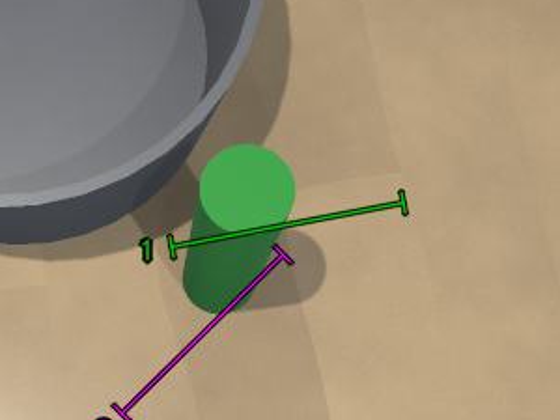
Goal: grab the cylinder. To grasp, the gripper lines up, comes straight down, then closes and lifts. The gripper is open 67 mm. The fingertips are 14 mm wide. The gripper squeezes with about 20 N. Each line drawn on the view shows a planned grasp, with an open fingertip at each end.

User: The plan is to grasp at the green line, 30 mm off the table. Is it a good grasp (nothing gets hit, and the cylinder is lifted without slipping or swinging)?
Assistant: Yes.
